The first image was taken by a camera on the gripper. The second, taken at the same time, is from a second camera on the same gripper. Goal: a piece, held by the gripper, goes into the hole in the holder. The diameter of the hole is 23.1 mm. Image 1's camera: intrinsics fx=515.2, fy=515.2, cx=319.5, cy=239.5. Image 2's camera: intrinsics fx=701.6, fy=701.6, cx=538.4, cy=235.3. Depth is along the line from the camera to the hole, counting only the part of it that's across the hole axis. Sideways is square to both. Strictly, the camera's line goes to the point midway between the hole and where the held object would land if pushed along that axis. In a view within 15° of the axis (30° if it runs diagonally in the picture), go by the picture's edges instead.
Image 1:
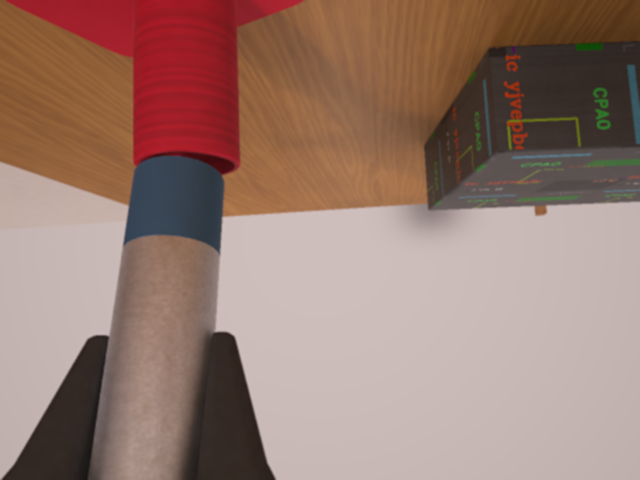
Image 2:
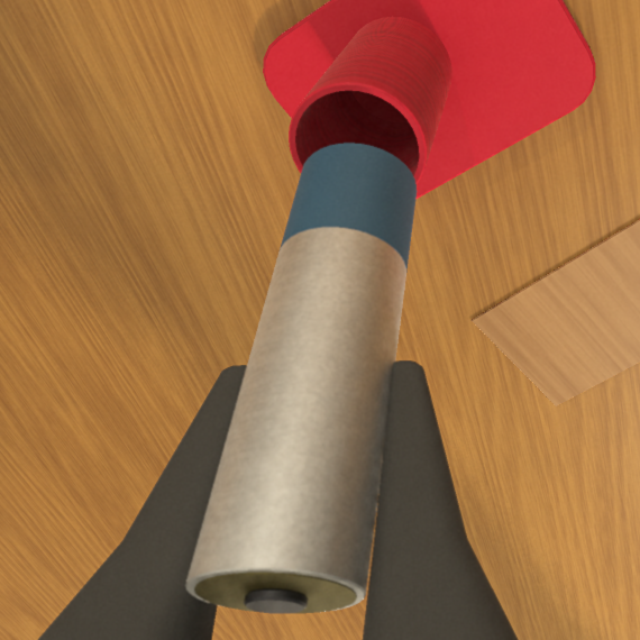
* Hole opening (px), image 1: (188, 166)
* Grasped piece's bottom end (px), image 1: (180, 179)
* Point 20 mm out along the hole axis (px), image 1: (189, 245)
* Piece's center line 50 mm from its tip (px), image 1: (157, 395)
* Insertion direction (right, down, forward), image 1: [-0.04, -0.99, 0.12]
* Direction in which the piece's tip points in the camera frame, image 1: [-0.03, -0.91, 0.42]
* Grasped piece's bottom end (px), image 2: (360, 183)
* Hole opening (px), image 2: (357, 149)
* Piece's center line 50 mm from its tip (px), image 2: (308, 439)
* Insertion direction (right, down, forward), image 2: [0.00, -0.52, 0.85]
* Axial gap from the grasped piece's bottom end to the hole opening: 5 mm
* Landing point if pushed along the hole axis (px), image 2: (365, 172)
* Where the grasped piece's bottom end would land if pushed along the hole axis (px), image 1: (179, 161)

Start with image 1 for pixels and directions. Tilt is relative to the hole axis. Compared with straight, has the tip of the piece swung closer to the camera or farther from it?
farther

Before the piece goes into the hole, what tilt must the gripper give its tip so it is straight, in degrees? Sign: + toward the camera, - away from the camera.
+18°

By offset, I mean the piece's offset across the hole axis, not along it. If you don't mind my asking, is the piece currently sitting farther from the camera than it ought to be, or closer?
closer

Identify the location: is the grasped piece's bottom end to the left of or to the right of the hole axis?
Left

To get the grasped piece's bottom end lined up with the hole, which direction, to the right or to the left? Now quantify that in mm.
Right, 2 mm
